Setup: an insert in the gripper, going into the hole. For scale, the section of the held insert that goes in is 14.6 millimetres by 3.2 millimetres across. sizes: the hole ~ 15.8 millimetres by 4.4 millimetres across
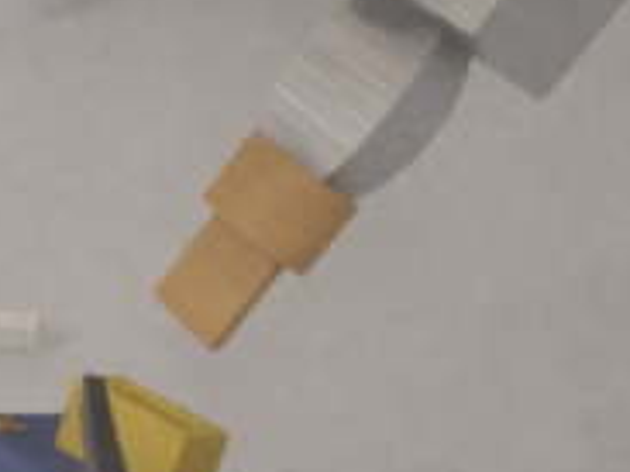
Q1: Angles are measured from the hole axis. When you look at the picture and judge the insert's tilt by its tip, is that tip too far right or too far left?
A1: The tip is too far left.

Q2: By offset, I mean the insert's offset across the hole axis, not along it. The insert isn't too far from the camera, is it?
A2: Yes, it is.

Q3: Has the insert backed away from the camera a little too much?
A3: Yes
